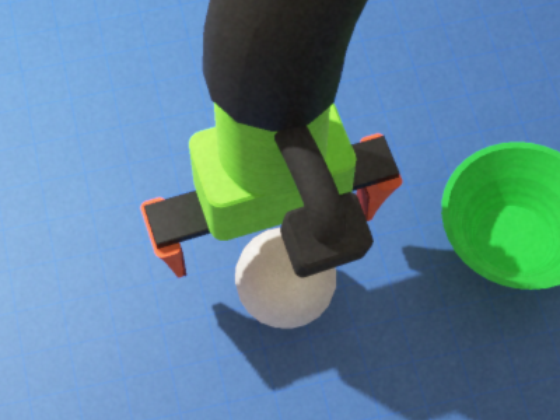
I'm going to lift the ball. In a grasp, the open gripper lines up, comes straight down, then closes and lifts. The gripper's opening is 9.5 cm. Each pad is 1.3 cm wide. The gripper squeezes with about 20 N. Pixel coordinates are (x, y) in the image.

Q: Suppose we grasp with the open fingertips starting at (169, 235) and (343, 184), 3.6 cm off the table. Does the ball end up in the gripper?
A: No.
